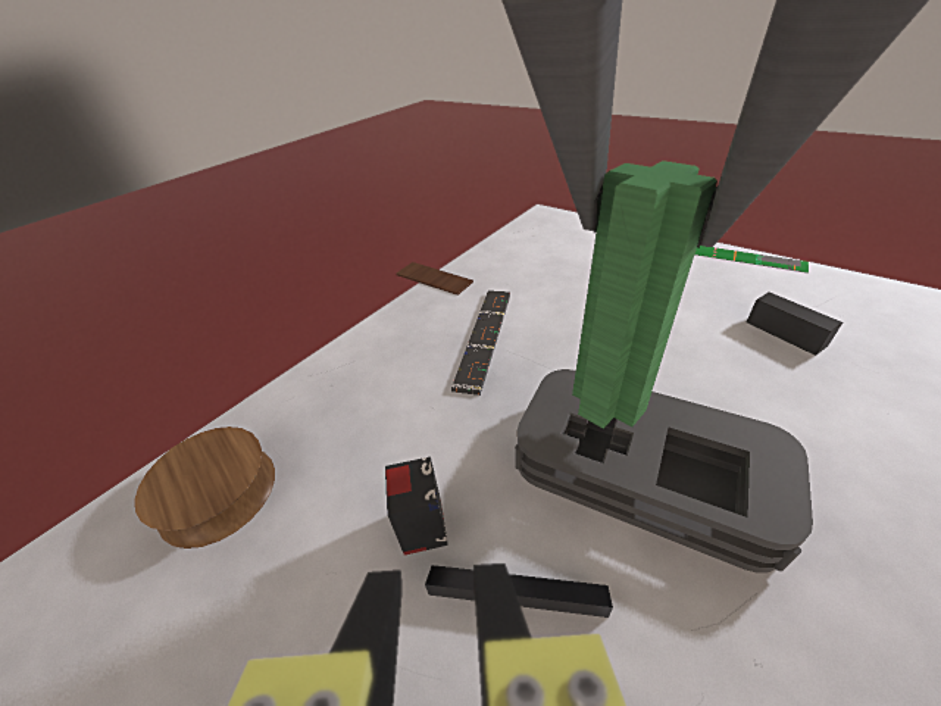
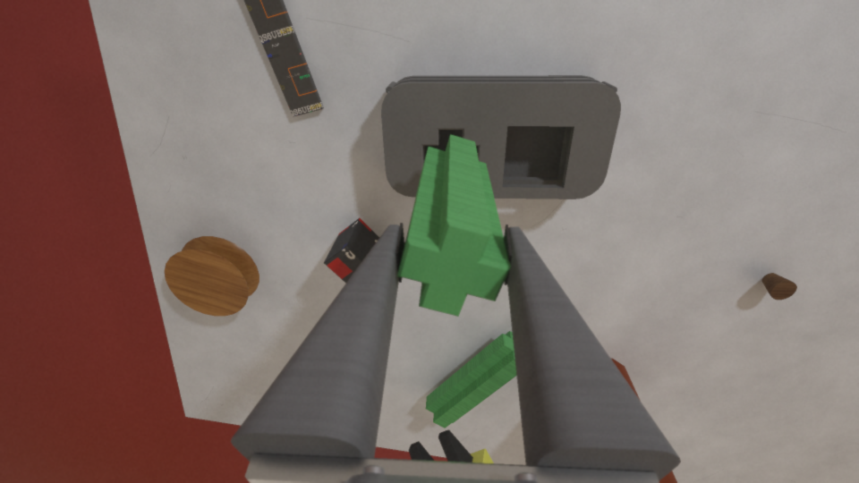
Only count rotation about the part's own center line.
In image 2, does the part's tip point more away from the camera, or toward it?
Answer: away

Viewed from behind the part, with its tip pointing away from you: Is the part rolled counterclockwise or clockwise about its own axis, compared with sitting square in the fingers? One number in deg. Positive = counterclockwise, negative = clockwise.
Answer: -16.1

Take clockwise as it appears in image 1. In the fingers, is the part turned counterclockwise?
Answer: no
